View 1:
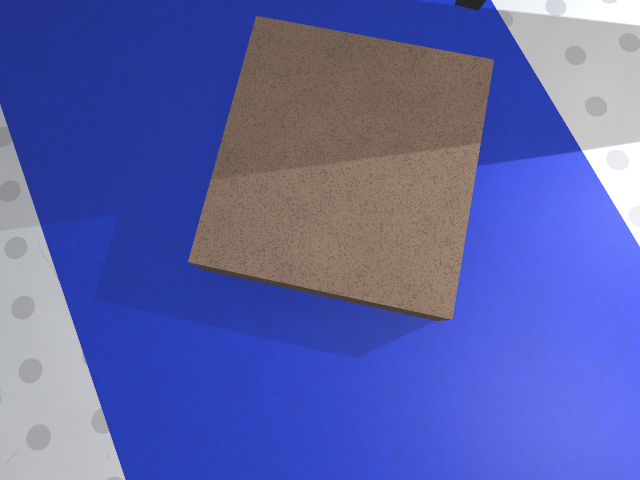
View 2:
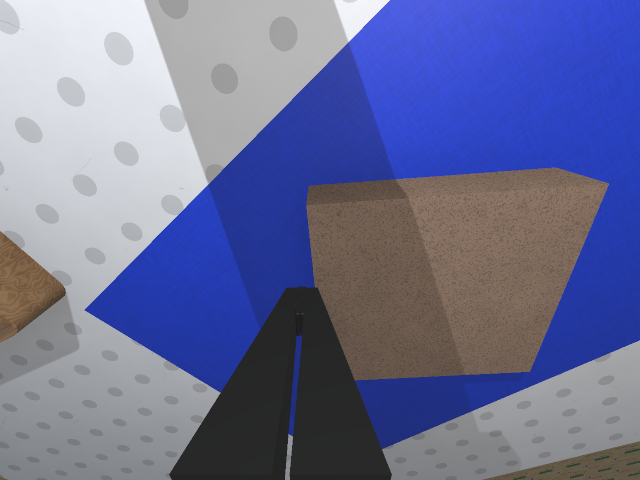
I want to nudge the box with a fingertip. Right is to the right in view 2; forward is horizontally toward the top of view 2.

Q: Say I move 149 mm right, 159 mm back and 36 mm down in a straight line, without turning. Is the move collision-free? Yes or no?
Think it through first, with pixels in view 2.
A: Path of the gripper's tip: (302, 297) to (463, 402)
Height above the table: 101 mm to 65 mm
Nothing is in the way.
Answer: Yes
